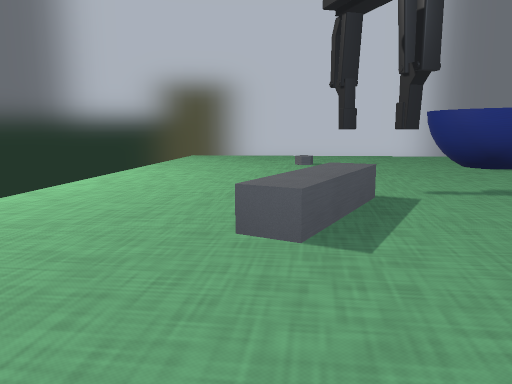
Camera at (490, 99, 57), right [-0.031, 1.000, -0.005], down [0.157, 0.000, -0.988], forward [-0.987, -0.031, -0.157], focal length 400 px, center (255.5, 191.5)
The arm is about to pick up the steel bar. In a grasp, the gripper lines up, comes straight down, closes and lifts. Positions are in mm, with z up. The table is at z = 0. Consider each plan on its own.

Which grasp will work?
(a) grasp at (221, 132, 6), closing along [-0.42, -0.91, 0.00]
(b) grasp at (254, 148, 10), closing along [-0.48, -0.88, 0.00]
(a)

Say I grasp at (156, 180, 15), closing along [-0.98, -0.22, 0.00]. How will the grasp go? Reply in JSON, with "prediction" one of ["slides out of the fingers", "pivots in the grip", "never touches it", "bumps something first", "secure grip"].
{"prediction": "slides out of the fingers"}

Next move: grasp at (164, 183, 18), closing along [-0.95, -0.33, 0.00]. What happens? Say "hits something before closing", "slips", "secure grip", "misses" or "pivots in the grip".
slips

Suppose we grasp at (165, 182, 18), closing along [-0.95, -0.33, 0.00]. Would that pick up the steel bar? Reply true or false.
false
